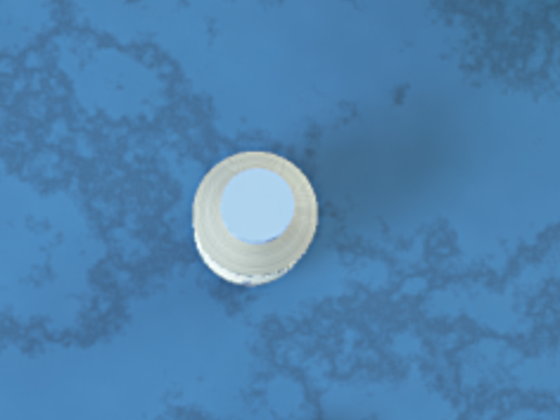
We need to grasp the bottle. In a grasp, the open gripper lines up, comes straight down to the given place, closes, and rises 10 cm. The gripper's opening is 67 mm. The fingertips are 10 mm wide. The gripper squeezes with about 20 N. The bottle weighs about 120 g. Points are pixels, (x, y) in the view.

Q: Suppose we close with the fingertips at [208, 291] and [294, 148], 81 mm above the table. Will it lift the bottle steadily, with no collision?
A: Yes
